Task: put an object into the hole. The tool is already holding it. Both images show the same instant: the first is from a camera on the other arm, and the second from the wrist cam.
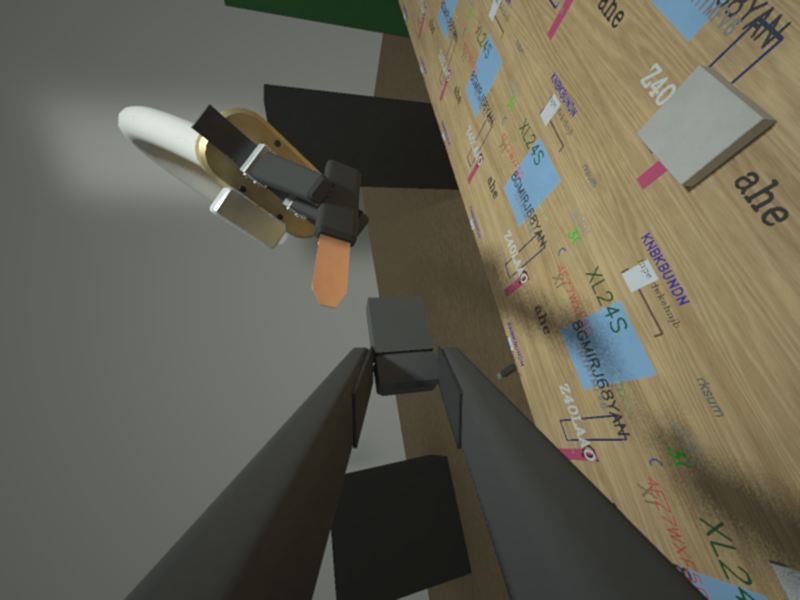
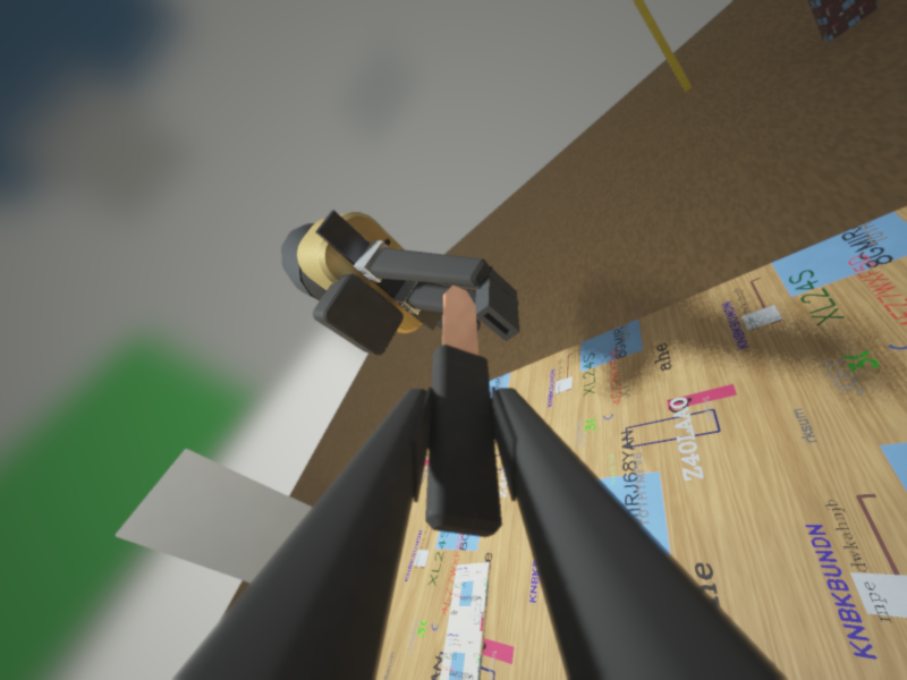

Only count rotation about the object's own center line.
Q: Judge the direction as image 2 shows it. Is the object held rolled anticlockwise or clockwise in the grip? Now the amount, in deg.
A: 28° clockwise
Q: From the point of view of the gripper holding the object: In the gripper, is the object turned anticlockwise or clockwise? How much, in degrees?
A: 28° clockwise
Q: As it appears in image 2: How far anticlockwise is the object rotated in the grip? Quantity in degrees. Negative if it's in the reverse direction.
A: -28
